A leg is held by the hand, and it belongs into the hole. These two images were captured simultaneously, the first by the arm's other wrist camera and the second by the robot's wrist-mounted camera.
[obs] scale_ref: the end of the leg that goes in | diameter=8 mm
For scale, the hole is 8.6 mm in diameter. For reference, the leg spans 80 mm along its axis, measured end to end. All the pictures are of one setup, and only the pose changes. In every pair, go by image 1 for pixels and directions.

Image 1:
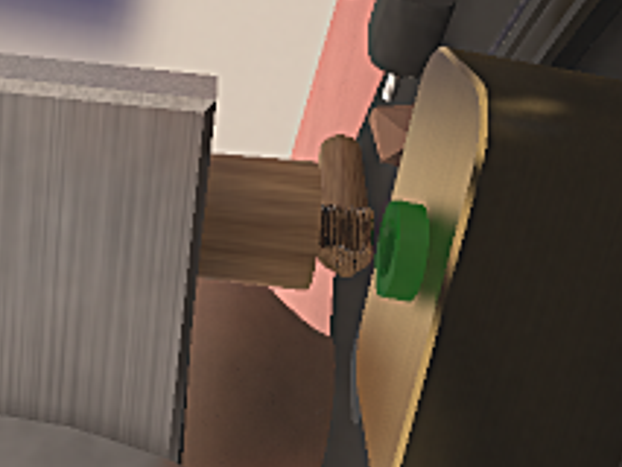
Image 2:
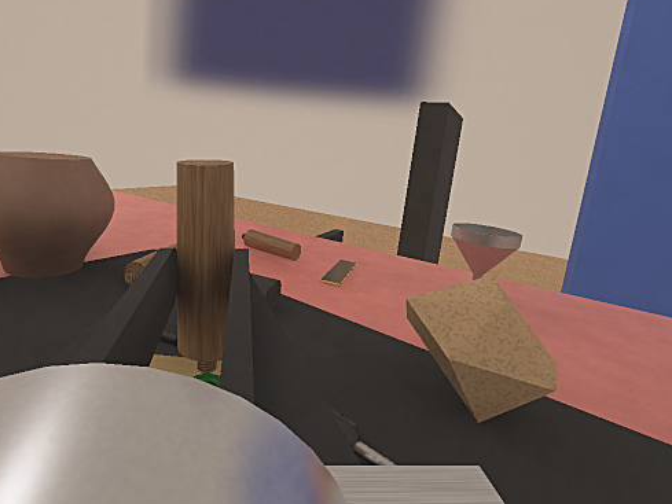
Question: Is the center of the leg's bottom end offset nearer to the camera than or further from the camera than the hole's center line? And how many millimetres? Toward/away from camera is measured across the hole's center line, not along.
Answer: further, 9 mm
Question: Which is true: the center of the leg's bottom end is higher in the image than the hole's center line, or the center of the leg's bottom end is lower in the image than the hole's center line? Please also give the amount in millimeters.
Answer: higher, 2 mm
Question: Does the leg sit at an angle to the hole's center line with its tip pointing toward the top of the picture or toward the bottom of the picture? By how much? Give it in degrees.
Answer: up, 5°
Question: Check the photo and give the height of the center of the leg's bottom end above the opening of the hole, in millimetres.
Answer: 1 mm

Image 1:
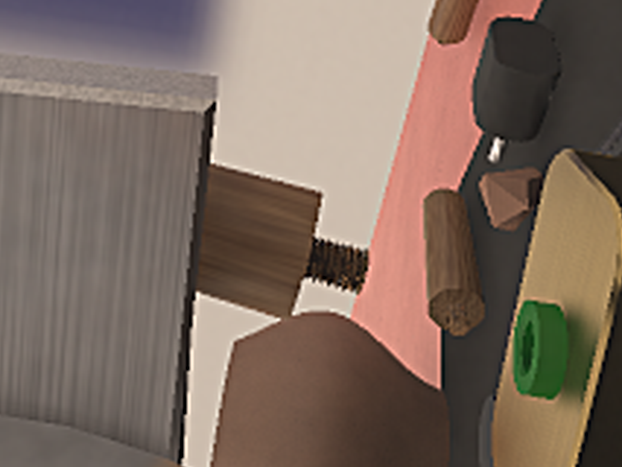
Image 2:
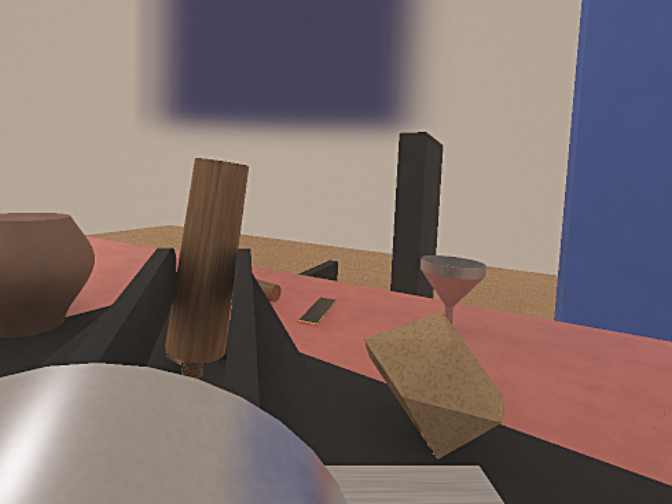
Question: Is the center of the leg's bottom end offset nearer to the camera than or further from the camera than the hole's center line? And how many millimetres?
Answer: nearer, 8 mm
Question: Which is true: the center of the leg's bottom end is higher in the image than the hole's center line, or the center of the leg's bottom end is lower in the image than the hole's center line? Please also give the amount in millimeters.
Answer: higher, 7 mm
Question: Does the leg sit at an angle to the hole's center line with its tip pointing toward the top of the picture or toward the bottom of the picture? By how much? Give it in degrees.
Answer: down, 6°
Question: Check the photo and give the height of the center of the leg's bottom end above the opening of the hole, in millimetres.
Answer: 30 mm

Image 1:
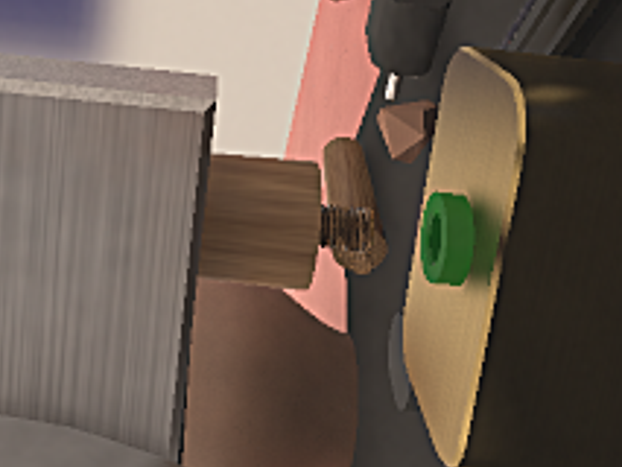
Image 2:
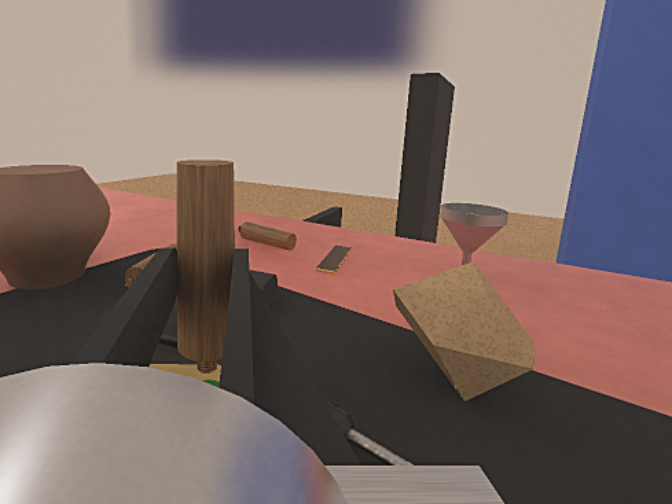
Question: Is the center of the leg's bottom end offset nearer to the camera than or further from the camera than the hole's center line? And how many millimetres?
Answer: 0 mm
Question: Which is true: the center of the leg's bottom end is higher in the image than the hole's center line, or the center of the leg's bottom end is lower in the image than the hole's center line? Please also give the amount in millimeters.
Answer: 0 mm
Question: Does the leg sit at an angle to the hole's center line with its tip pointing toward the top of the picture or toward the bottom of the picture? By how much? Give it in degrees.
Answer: 0°
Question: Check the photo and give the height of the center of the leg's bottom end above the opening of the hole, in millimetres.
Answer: 11 mm

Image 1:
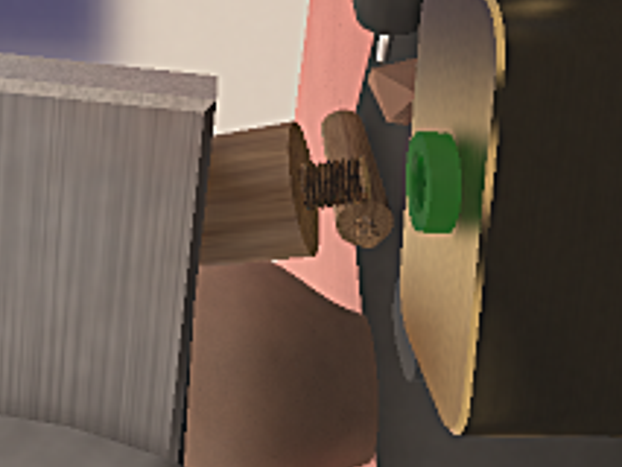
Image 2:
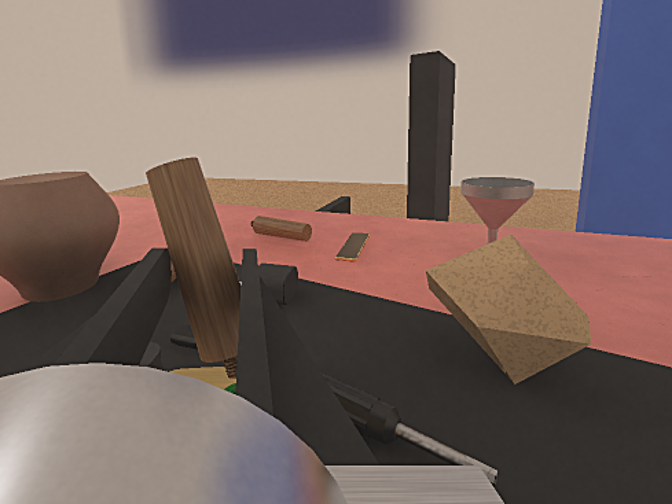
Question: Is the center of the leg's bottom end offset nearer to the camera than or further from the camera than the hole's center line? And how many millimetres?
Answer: further, 3 mm
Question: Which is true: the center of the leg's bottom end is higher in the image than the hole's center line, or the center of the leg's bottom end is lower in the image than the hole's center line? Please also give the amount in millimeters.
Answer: 0 mm
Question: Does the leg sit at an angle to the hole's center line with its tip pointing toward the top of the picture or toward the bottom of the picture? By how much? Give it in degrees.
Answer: up, 9°
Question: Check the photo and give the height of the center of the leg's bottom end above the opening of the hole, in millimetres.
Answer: 7 mm

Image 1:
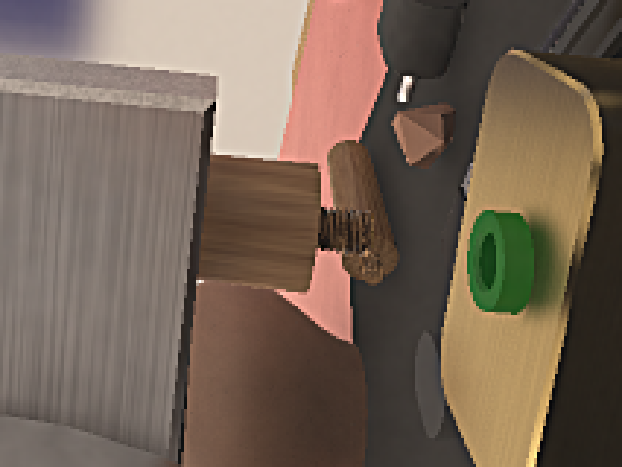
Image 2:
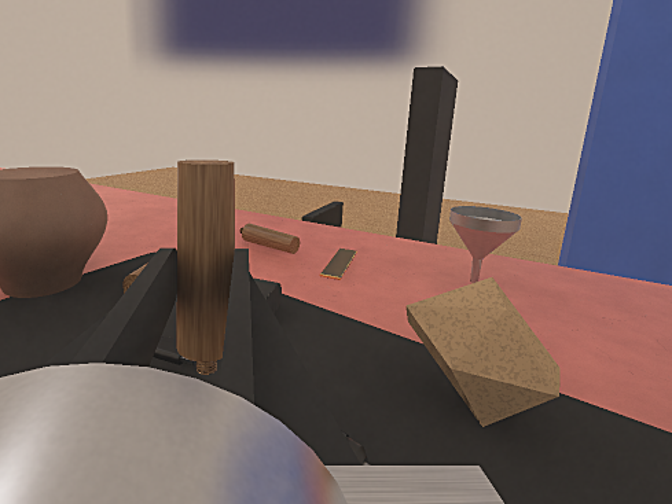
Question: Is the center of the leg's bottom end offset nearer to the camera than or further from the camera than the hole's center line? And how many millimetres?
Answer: further, 12 mm
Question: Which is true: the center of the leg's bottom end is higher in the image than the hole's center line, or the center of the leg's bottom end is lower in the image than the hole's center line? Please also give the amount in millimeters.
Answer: higher, 3 mm
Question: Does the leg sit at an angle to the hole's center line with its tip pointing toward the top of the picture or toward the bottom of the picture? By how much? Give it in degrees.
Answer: down, 1°
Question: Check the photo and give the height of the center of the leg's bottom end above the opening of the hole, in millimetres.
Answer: 16 mm
